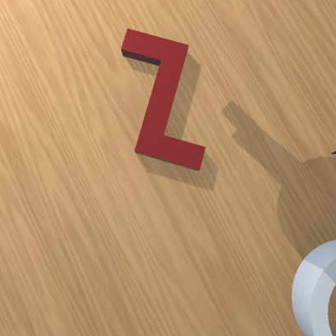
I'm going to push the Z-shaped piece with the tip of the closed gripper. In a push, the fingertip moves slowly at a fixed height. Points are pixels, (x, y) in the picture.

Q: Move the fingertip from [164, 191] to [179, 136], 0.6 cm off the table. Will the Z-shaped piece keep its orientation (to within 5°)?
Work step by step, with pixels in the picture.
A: In the picture, it goes mostly up.
The center of mass is at [162, 99].
The push's line passes right of the center of mass.
Pushing up, right of the center of mass, turns it counterclockwise.
Answer: No
